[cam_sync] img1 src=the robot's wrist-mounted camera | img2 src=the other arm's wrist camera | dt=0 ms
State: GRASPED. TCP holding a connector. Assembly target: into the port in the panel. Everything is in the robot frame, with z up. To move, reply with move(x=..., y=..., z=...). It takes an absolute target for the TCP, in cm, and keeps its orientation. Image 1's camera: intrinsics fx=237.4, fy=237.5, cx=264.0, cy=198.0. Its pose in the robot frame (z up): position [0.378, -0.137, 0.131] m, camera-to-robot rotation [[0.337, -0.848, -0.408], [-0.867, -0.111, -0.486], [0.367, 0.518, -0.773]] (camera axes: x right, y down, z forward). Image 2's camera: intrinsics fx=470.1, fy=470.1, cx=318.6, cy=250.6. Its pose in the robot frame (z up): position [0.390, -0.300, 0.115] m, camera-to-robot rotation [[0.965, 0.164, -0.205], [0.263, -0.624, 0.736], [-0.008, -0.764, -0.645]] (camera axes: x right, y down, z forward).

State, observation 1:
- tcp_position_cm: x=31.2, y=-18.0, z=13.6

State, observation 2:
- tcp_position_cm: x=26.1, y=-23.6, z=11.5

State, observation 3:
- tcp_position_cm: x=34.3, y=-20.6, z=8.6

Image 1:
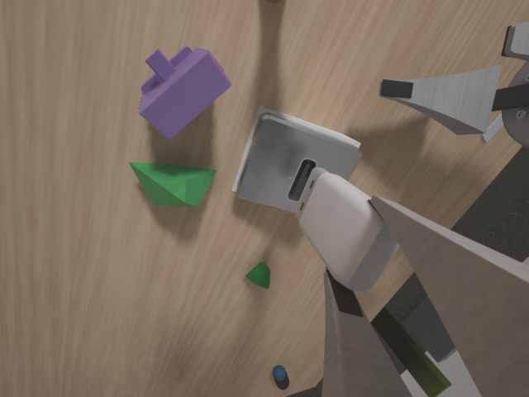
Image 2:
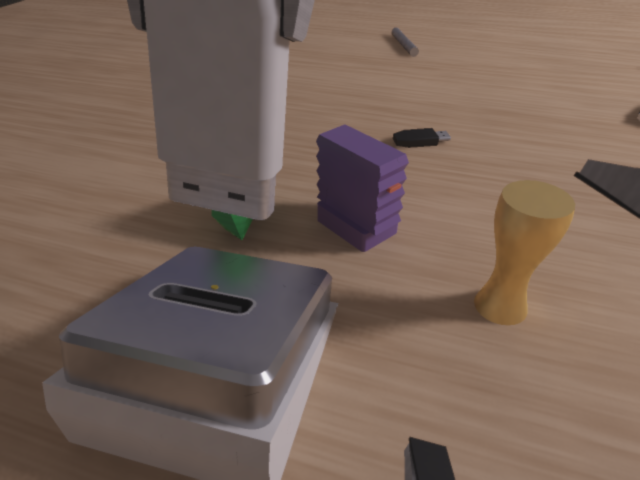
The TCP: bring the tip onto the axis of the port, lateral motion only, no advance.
move(x=33.9, y=-20.9, z=8.7)
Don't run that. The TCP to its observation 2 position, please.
move(x=26.1, y=-23.6, z=11.5)
